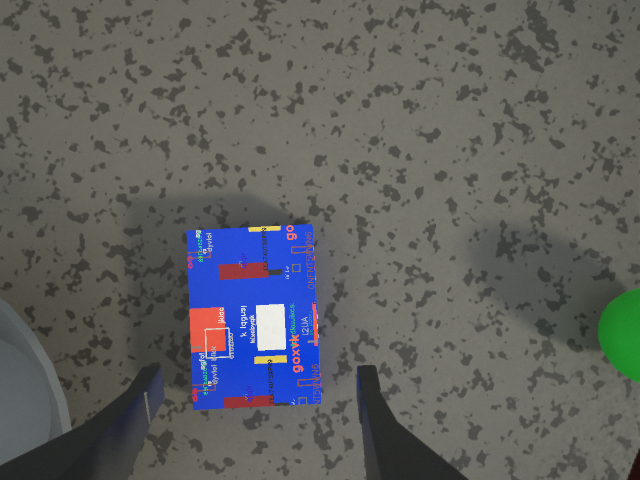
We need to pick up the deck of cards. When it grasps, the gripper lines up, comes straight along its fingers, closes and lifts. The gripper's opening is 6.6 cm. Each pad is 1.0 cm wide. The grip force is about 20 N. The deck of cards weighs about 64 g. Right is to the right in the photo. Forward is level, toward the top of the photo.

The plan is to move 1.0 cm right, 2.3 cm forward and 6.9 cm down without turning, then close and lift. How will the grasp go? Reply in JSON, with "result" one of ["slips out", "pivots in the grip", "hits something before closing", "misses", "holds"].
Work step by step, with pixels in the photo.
Open fingertips: (233, 298) and (366, 297)
Their height above the table: 0.1 cm
Way in: a finger hits the deck of cards at (224, 326).
Answer: {"result": "hits something before closing"}
